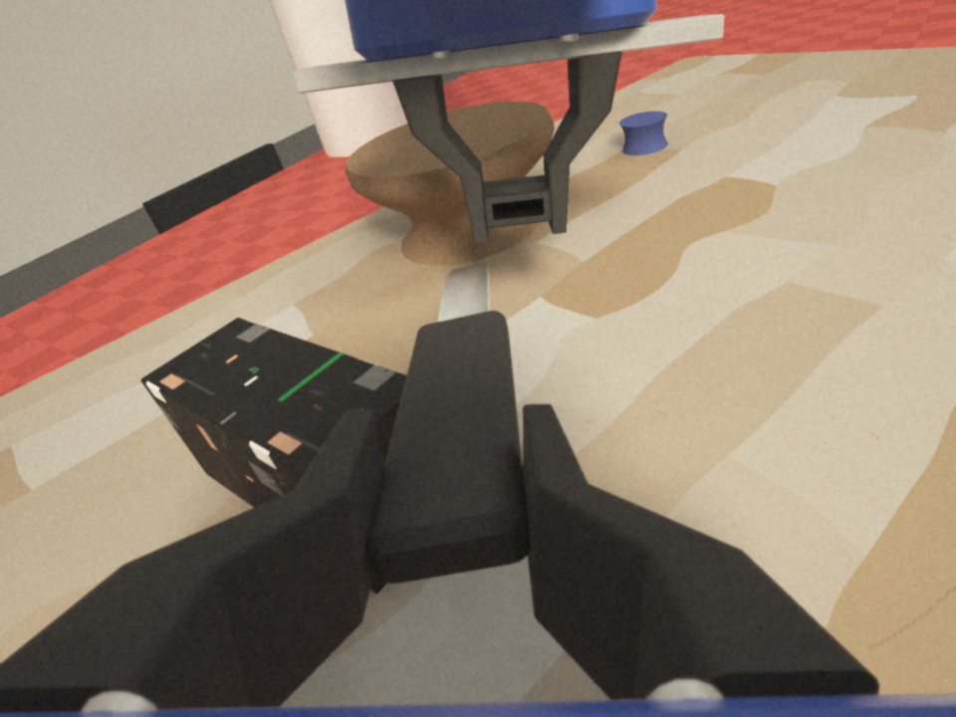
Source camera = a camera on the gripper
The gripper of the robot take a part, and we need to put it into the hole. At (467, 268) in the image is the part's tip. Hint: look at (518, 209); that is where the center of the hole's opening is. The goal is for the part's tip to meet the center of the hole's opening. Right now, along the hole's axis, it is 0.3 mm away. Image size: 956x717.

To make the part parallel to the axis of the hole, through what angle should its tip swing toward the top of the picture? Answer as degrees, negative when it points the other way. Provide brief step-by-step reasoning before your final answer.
Tip at (467, 268)
50 mm back along its center line: (463, 329)
If it were straight, that would be at (458, 312)
The difference has a component of 17.3 px toward the bottom of the picture
At about 3.96 px/mm, that's 17.3 / 3.96 = 4.4 mm
Its back end leans asin(4.4 / 50) = 5° that way, so its tip points toward the top of the picture
Answer: -5
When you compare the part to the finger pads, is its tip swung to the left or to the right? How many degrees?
0°
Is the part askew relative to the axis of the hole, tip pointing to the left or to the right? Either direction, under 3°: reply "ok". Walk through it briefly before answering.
Tip at (467, 268)
50 mm back along its center line: (463, 329)
If it were straight, that would be at (458, 312)
The difference has a component of 4.0 px to the right
At about 4.13 px/mm, that's 4.0 / 4.13 = 1.0 mm
Its back end leans asin(1.0 / 50) = 1° that way, so its tip points to the left
Answer: ok
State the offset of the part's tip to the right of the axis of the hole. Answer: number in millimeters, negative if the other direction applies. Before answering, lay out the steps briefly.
Tip at (467, 268), hole at (518, 209)
Gap along the axis ≈ 0.3 mm
Pushed straight in, it lands at (467, 267)
Its miss has a component of 50.0 px to the left
Scale that way ≈ 3.19 px/mm
Offset = 50.0 / 3.19 = 15.7 mm
Answer: -15.7
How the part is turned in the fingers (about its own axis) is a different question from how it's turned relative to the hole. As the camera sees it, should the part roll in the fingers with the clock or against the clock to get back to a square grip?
with the clock
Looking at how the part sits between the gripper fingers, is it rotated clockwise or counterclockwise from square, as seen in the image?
Counterclockwise
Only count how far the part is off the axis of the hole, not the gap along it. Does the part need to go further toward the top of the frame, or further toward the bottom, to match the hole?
Further toward the top
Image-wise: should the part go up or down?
Up
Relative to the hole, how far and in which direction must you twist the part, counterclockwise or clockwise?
Twist it 7° clockwise.
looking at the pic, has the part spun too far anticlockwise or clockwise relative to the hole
anticlockwise
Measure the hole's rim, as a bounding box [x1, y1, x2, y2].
[491, 198, 544, 220]
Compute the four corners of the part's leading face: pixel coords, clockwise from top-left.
(452, 269), (481, 263), (482, 266), (453, 273)
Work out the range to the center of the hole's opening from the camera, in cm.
19.0 cm
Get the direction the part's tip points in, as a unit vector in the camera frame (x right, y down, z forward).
[0.01, -0.44, 0.90]
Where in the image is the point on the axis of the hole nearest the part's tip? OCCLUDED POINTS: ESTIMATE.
(518, 209)
